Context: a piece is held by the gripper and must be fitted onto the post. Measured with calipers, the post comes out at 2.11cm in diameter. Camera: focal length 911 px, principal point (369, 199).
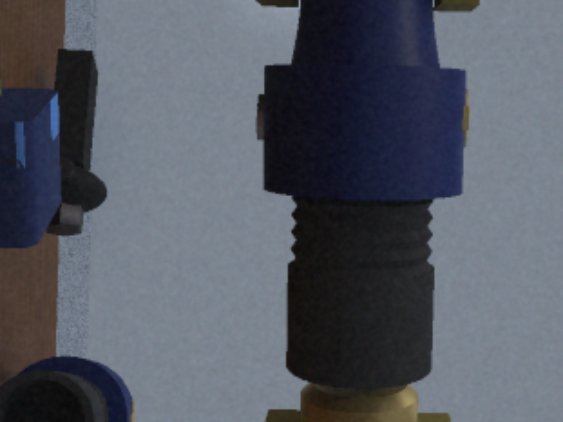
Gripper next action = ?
It's lined up and straight, so push it straight on.

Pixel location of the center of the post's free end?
(359, 382)

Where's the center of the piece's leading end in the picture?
(359, 367)

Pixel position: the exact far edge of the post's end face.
(360, 368)

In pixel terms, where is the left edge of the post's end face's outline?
(312, 381)

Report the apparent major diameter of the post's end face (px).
95

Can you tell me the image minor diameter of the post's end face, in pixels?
29

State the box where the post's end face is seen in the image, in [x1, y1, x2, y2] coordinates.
[312, 368, 407, 397]

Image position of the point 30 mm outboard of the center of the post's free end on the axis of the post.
(363, 216)

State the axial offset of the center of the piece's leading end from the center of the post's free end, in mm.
2.8

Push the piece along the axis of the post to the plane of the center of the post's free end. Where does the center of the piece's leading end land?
(358, 382)
